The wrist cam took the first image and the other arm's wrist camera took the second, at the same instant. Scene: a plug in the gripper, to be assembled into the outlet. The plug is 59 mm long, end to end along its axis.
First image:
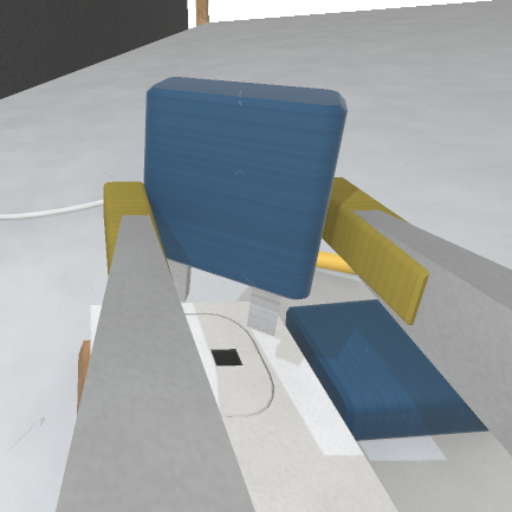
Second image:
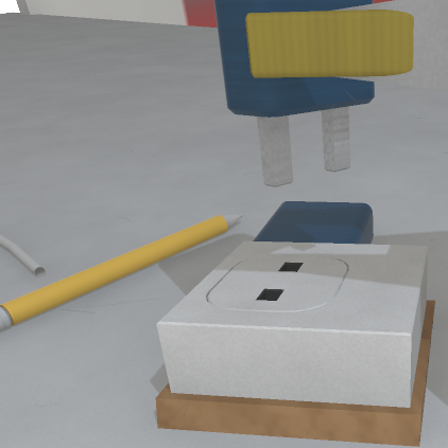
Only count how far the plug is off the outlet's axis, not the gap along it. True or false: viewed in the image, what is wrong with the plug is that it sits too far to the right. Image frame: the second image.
True
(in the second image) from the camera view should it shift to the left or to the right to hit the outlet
to the left
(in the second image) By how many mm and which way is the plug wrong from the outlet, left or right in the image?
9.9 mm right
